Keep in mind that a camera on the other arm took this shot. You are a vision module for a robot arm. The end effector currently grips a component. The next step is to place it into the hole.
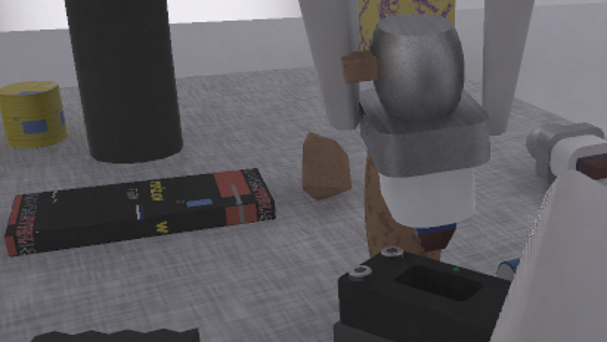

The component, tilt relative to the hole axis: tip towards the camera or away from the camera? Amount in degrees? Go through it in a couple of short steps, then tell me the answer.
If it were straight, the component would be seen about 65° from end-on
It's seen about 61° from end-on
Its back end leans 65 - 61 = 4° towards the camera, so its tip points away from the camera
Answer: 4° away
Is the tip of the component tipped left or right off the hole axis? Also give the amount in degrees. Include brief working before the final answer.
Tip at (429, 238)
50 mm back along its center line: (417, 62)
If it were straight, that would be at (428, 58)
The difference has a component of 10.7 px left
At about 4.06 px/mm, that's 10.7 / 4.06 = 2.6 mm
Its back end leans asin(2.6 / 50) = 3° that way, so its tip points right
Answer: 3° right
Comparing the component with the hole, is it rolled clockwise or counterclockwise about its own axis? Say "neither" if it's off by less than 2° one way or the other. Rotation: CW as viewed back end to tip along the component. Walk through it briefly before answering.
Across its tip, its midline runs from (418, 240) to (440, 236)
Matched to the hole, that would run from (423, 243) to (435, 233)
So it's rolled about 42° clockwise
Answer: clockwise
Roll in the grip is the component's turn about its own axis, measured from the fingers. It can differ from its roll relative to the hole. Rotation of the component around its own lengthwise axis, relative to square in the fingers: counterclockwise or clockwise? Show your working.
Across its tip, its midline runs from (418, 240) to (440, 236)
Square in the fingers, that would run from (418, 239) to (440, 238)
So it's rolled about 19° counterclockwise
Answer: counterclockwise
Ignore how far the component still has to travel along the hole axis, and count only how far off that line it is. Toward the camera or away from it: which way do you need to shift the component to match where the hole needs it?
Away
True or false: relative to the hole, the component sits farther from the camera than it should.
False
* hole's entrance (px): (439, 282)
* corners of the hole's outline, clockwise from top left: (390, 280), (416, 263), (486, 284), (464, 302)
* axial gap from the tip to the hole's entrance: 16.0 mm
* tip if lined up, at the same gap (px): (438, 232)
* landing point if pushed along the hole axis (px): (429, 290)
